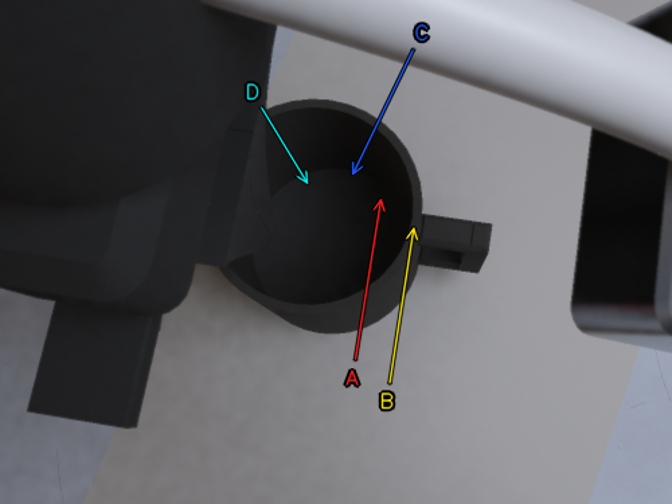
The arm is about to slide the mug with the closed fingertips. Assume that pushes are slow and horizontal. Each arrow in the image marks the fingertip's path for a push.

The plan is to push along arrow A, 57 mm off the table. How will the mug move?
It slides, and turns counterclockwise by about 40° (seen from above).
